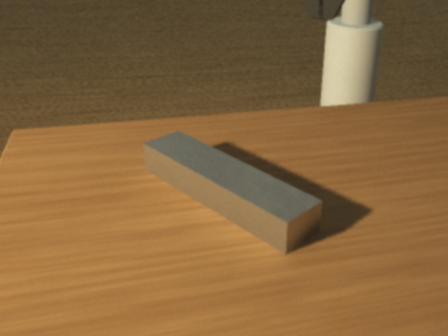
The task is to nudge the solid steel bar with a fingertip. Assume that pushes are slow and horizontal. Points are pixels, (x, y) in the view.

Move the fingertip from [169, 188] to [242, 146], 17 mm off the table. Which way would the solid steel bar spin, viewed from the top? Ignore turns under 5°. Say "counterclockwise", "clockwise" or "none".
clockwise
